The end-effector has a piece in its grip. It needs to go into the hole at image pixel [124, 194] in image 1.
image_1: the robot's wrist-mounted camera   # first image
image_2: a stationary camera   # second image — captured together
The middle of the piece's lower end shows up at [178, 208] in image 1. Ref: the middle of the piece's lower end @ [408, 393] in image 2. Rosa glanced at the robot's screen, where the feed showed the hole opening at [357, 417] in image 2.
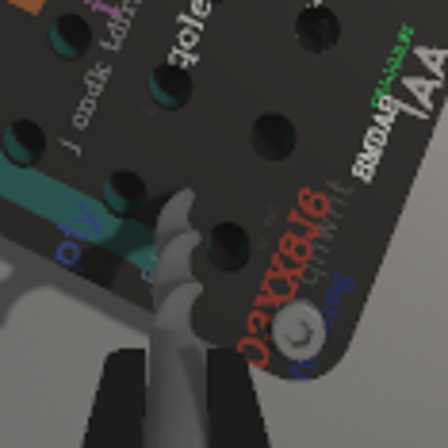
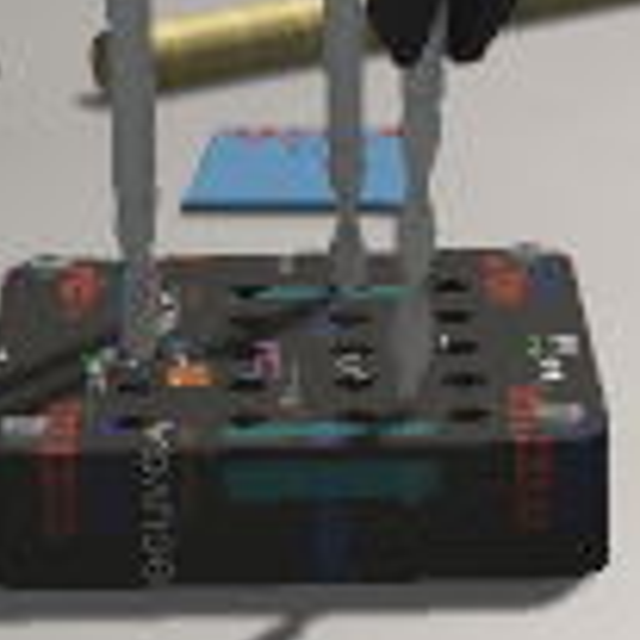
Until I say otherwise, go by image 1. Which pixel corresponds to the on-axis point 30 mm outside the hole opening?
[83, 326]

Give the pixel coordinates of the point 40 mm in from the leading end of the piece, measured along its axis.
[176, 410]

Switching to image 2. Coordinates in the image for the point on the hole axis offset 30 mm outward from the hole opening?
[352, 148]

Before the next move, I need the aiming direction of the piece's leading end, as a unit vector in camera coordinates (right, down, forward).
[-0.03, 0.95, 0.32]

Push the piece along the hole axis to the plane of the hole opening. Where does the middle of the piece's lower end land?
[408, 411]

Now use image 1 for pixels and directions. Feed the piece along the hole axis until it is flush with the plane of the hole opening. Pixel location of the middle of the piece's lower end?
[179, 201]

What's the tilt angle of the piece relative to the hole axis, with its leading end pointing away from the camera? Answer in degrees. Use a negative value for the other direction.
1

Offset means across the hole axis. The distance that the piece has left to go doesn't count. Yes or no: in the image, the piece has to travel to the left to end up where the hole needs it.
Yes
